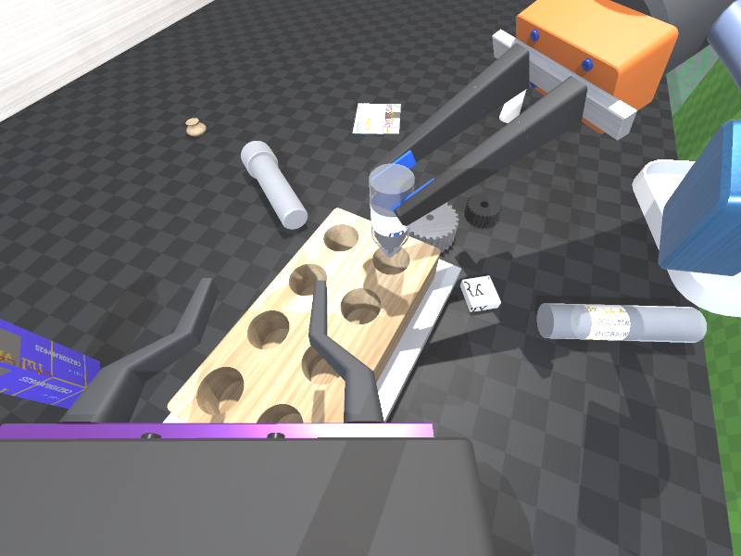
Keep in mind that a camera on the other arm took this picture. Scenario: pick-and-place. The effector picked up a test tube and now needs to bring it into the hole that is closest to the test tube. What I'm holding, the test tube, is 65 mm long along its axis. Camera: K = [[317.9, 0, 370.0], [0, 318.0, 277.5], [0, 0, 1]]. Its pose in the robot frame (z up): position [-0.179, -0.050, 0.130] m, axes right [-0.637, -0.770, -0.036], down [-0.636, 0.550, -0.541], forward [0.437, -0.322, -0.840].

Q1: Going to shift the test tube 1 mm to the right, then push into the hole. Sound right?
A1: Yes. It's already straight, so go ahead.
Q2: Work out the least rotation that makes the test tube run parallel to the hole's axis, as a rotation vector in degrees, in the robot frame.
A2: [0, 0, 0]
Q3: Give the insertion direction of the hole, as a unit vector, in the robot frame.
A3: [0.00, 0.00, -1.00]
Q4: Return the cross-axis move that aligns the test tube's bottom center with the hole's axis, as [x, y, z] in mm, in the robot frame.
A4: [-0.2, -1.1, 0.0]
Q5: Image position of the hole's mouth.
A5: (391, 259)
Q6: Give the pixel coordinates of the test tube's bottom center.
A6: (389, 253)
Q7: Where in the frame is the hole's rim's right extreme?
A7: (409, 259)
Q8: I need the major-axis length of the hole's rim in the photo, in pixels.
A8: 37
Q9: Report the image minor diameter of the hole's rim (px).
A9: 30
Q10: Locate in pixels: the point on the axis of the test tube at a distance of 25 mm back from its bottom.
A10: (390, 229)
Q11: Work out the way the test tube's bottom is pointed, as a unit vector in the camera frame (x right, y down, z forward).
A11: [0.04, 0.54, 0.84]
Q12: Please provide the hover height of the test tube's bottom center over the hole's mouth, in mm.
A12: 7
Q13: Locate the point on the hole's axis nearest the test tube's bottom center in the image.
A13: (391, 253)
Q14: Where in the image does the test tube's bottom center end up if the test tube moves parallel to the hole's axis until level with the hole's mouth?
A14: (389, 259)
